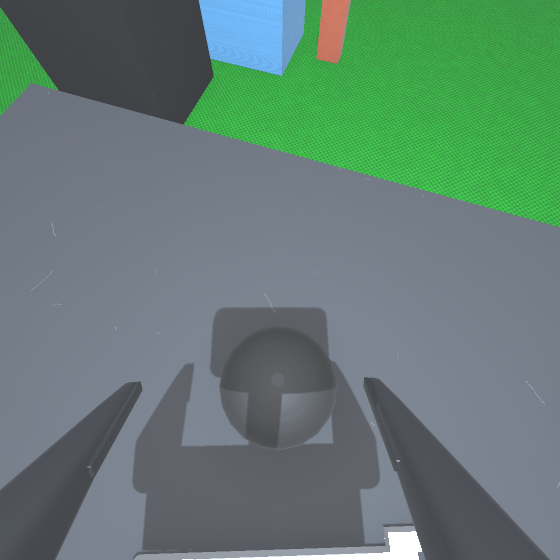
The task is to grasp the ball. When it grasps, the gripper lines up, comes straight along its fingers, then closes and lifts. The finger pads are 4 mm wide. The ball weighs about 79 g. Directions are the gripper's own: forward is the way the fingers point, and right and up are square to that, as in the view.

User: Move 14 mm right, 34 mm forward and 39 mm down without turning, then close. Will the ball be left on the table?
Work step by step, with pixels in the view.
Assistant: Open fingertips: [207, 398] and [366, 395]
Their height above the table: 37 mm
Way in: clear.
The fingers overlap it by 23 mm from their tips.
Width at the pads: 59 mm
Once gripped, the pads press on it about 15° from head-on.
Weight: about 79 g
Center of mass: [278, 383]
The pads can hold that.
Answer: No
